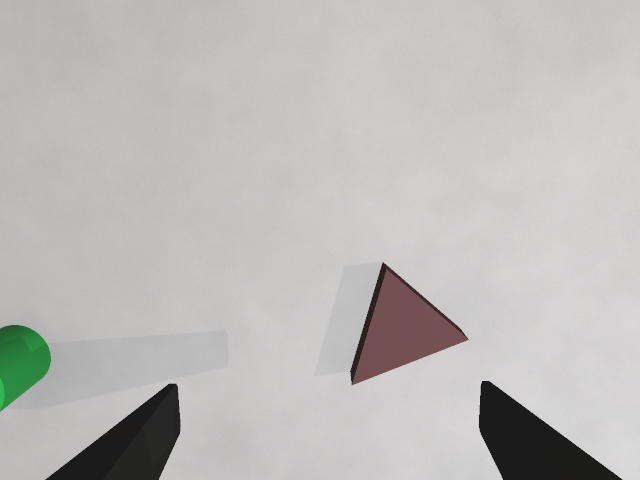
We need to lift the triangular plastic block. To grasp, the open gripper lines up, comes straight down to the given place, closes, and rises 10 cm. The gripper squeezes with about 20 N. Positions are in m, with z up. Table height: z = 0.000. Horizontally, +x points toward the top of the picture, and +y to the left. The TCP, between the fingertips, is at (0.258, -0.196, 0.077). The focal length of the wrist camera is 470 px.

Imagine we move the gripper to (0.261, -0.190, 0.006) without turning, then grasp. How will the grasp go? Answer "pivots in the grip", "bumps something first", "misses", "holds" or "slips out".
bumps something first

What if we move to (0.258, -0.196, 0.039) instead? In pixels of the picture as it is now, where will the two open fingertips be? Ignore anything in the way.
(207, 357) and (449, 355)

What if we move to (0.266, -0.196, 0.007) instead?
(223, 314) and (433, 312)
